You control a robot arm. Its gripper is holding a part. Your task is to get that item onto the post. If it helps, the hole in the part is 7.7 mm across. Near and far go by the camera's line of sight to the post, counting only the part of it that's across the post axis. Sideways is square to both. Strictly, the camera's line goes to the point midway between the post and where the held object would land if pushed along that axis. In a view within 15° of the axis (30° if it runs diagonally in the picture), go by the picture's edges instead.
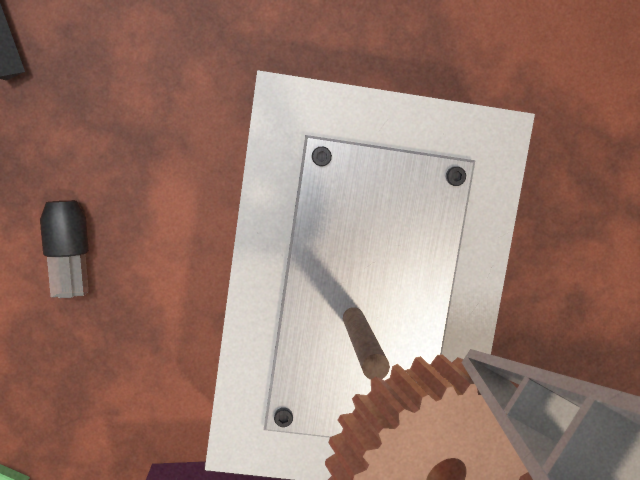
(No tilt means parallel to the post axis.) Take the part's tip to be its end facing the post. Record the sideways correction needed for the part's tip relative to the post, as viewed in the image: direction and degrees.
Right, 11°

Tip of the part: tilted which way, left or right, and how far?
11° to the left

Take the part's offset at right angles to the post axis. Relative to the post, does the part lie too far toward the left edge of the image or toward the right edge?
It lies too far toward the right edge.

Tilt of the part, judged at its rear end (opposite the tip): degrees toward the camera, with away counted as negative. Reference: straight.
-17°

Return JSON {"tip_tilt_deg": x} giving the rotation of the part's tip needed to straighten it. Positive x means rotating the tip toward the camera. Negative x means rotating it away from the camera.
{"tip_tilt_deg": -17}

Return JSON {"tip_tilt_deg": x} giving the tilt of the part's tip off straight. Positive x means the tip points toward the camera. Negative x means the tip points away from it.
{"tip_tilt_deg": 17}
